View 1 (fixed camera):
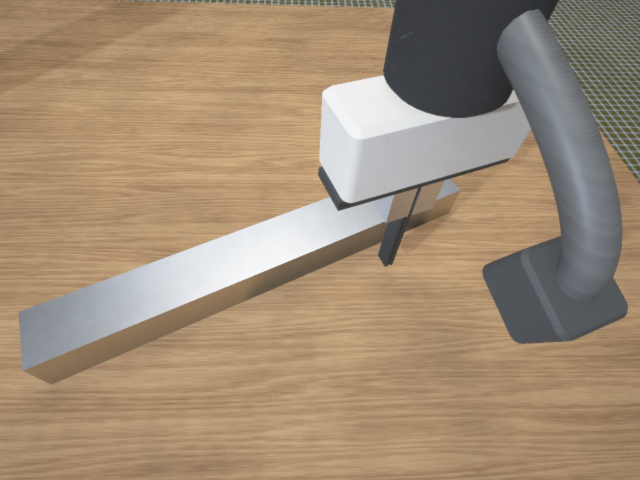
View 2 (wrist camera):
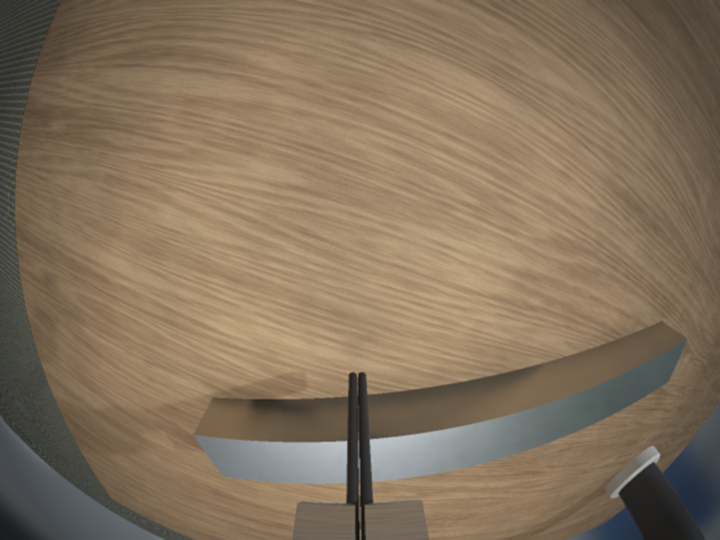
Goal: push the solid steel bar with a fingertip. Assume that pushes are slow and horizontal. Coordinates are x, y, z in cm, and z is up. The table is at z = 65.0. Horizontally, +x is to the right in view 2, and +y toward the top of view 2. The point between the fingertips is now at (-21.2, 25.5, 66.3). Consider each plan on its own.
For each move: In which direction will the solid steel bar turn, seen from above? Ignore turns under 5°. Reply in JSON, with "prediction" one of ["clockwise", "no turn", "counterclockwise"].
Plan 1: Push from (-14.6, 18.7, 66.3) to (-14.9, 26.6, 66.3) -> {"prediction": "clockwise"}
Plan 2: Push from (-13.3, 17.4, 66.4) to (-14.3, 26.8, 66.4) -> {"prediction": "counterclockwise"}
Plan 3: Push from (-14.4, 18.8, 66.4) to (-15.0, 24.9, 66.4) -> {"prediction": "clockwise"}
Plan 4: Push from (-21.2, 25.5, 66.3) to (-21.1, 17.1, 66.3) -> {"prediction": "counterclockwise"}
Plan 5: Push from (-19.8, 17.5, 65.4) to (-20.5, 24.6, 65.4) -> {"prediction": "clockwise"}
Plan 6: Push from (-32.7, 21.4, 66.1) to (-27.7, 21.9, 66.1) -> {"prediction": "no turn"}
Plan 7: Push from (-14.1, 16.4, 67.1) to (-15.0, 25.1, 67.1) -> {"prediction": "clockwise"}
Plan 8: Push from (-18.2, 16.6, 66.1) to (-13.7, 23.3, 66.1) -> {"prediction": "no turn"}
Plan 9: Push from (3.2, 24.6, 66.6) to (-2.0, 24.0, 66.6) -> {"prediction": "no turn"}
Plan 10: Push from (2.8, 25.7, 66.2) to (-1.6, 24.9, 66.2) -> {"prediction": "no turn"}
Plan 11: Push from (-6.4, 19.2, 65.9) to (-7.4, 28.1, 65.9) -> {"prediction": "counterclockwise"}
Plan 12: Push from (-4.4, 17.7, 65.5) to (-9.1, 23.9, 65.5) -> {"prediction": "counterclockwise"}
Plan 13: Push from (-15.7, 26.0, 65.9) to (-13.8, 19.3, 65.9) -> {"prediction": "counterclockwise"}
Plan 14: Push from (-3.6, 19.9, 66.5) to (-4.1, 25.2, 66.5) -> {"prediction": "counterclockwise"}
